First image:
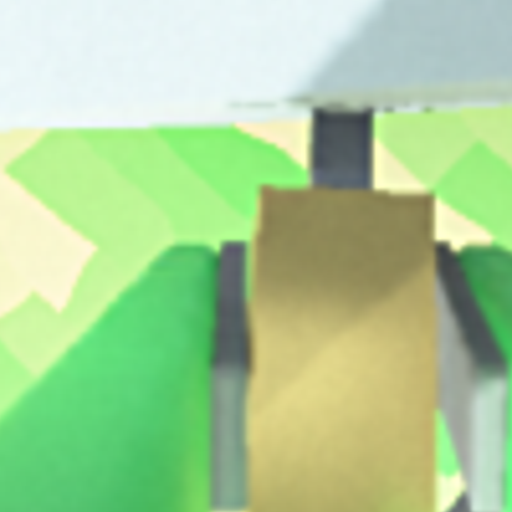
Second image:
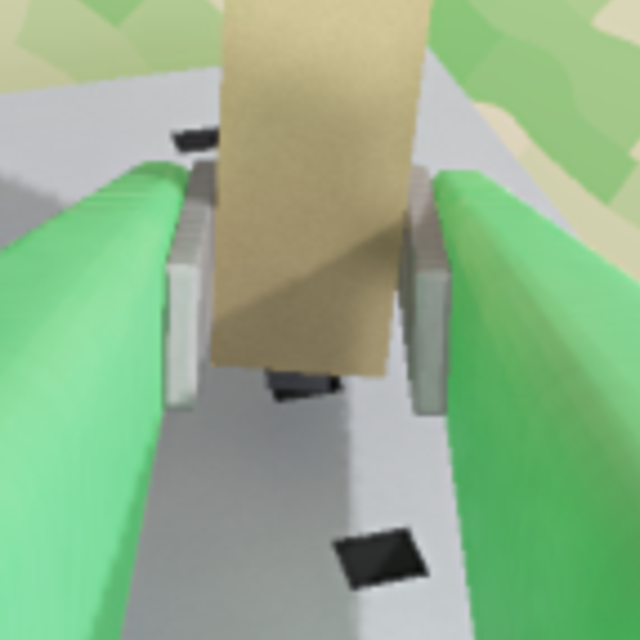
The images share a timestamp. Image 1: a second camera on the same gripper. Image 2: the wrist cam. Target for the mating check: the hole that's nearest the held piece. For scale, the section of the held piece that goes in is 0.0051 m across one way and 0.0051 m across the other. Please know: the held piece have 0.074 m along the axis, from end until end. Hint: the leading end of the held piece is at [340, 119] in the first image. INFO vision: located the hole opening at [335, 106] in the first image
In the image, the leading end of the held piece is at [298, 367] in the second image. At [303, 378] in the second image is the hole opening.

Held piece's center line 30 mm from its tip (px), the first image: [334, 493]
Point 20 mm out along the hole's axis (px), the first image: [350, 347]
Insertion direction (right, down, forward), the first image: [-0.06, -1.00, 0.03]
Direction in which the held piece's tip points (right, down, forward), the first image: [0.04, -0.94, 0.33]
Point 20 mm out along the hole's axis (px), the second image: [293, 158]
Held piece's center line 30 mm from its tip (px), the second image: [319, 95]
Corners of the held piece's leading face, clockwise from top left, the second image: [270, 341], [330, 346], [327, 394], [265, 389]
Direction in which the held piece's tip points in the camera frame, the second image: [-0.07, 0.80, 0.59]
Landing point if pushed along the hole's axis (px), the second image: [299, 379]
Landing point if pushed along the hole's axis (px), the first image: [339, 106]
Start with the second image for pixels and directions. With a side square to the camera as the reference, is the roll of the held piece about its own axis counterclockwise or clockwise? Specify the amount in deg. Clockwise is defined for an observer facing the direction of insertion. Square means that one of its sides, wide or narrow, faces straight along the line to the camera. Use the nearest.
Unclear from this view: somewhere between 16.0 degrees clockwise and 16.0 degrees counterclockwise. I'd look again from closer, or from another side.
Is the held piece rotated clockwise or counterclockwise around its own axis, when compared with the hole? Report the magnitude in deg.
Hard to tell from this view: somewhere between 31.0 degrees clockwise and 1.0 degrees counterclockwise. I'd look again from closer, or from another side.
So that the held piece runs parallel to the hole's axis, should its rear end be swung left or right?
Left
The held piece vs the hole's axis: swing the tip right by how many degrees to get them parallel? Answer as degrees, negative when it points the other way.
4.7
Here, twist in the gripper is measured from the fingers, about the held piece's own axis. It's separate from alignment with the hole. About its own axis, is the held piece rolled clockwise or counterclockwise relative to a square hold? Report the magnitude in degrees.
Hard to tell from this view: somewhere between 19.0 degrees clockwise and 13.0 degrees counterclockwise. A closer look or another angle would help.
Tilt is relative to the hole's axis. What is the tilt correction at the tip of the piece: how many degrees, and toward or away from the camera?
18.3° toward the camera
